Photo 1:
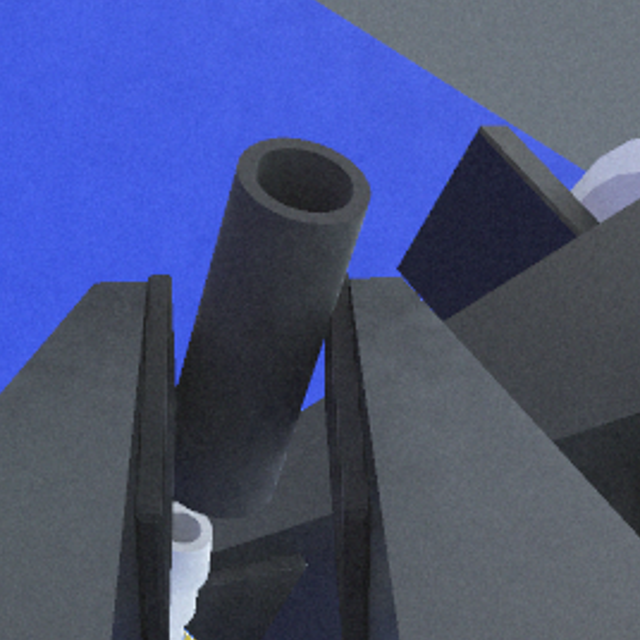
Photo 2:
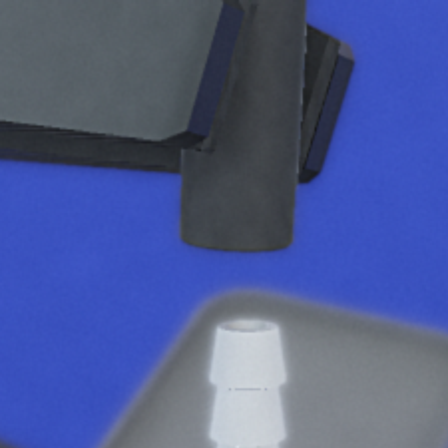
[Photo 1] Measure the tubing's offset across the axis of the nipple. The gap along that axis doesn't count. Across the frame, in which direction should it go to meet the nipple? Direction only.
left

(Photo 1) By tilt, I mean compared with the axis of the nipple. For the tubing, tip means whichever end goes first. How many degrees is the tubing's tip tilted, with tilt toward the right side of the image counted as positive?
1.7°

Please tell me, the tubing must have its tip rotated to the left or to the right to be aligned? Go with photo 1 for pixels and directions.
To the left.

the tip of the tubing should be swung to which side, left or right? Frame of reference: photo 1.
left

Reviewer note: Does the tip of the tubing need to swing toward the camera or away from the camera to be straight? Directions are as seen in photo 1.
The tip needs to swing 2.2° away from the camera.

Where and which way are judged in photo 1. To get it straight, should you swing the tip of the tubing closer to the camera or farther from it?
farther
